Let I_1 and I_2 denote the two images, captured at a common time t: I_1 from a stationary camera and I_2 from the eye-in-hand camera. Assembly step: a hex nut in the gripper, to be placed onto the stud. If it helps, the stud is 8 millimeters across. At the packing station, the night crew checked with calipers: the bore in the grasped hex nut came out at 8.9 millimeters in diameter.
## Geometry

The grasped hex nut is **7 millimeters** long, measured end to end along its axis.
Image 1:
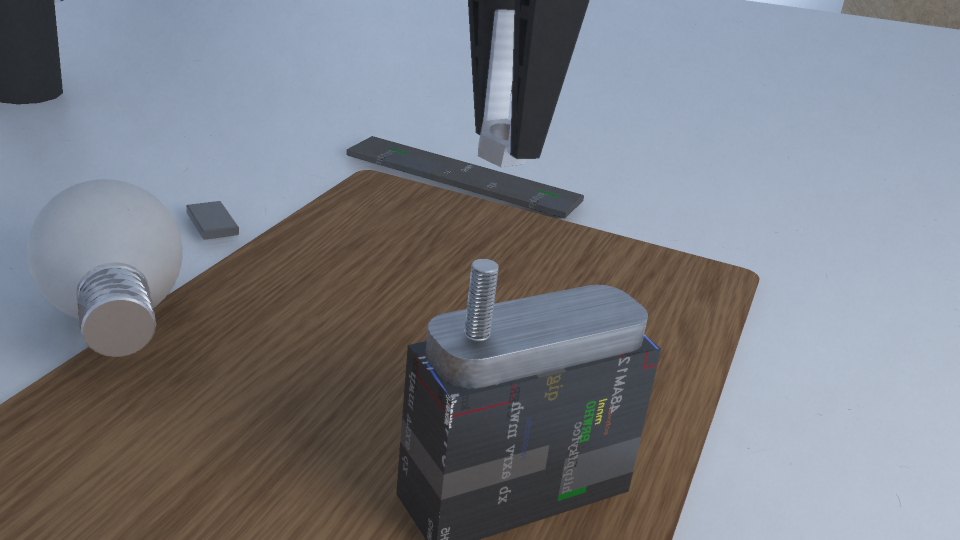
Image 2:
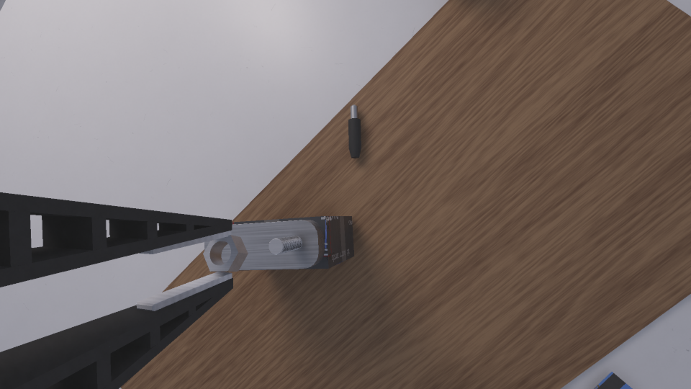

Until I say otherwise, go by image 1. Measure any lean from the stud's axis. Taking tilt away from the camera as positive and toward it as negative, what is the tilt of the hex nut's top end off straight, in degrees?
-9°
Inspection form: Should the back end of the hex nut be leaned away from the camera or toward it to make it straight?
The back end should be leaned 9° away from the camera.
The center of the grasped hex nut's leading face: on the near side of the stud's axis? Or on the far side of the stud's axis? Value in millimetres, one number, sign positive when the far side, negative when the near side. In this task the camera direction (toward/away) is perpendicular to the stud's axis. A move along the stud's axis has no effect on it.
0.4
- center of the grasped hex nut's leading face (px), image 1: [501, 153]
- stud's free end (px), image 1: [485, 264]
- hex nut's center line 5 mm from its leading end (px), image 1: [504, 137]
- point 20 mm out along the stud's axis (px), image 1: [492, 201]
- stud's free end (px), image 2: [275, 246]
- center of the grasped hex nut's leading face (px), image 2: [231, 254]
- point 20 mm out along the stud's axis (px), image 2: [253, 250]
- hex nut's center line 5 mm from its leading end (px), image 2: [223, 253]
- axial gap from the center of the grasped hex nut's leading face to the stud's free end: 33.9 mm
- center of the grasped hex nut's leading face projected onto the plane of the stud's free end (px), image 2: [273, 246]
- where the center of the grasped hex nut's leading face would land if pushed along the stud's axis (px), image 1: [488, 264]
